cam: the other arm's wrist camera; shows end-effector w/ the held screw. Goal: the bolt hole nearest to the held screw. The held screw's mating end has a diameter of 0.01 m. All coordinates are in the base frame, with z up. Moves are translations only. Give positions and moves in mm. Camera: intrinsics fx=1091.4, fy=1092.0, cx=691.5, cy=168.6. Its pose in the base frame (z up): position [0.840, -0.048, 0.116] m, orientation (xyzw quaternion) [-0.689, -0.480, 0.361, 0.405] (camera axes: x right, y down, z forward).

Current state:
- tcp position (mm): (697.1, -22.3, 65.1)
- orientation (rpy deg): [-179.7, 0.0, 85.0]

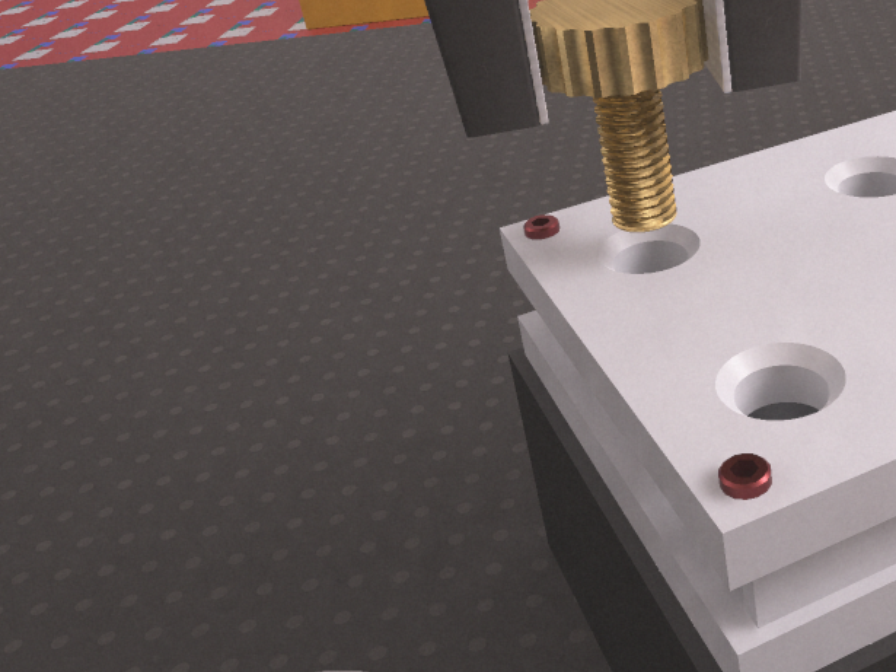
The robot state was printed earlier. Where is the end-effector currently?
(697.1, -22.3, 65.1)
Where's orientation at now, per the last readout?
[-179.7, 0.0, 85.0]
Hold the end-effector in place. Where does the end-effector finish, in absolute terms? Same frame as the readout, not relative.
(697.1, -22.3, 65.1)
